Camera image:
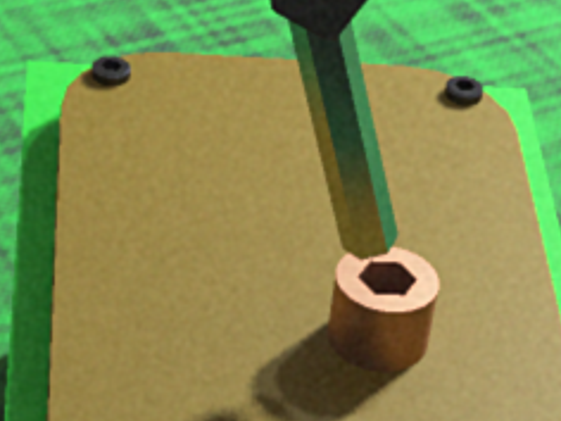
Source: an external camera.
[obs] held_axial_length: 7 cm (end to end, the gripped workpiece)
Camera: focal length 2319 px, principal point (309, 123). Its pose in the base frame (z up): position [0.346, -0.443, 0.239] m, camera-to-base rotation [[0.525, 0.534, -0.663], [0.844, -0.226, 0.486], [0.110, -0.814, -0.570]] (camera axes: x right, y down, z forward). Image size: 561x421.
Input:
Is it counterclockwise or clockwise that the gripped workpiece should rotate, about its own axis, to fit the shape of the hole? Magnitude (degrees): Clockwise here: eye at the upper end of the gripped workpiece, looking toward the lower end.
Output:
3 degrees clockwise
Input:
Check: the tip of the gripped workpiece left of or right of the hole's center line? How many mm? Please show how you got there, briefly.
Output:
Lower end at (371, 244), hole at (387, 278)
Gap along the axis ≈ 4.5 mm
Pushed straight in, it lands at (365, 281)
Its miss has a component of 21.6 px left
Scale that way ≈ 10.26 px/mm
Offset = 21.6 / 10.26 = 2.1 mm
So: 2.1 mm left
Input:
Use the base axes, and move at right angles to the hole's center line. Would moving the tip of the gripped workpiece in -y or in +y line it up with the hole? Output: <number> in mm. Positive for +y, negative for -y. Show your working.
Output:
Move right ≈ 2.1 mm, along [0.63, 0.78, 0.00]
Move away from the camera ≈ 1.0 mm, along [-0.78, 0.63, 0.00]
y: 2.1 × 0.78 + 1.0 × 0.63 = 2.3 mm
So: 2.3
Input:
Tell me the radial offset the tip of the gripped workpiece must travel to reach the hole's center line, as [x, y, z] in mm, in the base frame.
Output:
[0.5, 2.3, 0.0]
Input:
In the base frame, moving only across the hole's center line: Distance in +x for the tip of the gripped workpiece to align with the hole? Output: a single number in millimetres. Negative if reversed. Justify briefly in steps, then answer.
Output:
Move right ≈ 2.1 mm, along [0.63, 0.78, 0.00]
Move away from the camera ≈ 1.0 mm, along [-0.78, 0.63, 0.00]
x: 2.1 × 0.63 + 1.0 × -0.78 = 0.5 mm
So: 0.5
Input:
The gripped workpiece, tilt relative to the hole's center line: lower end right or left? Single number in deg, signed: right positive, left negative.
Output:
17
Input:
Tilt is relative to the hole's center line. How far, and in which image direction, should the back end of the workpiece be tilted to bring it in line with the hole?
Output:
17° to the right
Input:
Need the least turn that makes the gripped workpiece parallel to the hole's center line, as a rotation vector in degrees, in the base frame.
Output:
[-15, 9, 0]
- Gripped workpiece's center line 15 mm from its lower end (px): (342, 118)
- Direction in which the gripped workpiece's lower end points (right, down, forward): [0.19, 0.81, 0.56]
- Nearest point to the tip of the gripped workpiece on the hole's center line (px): (393, 241)
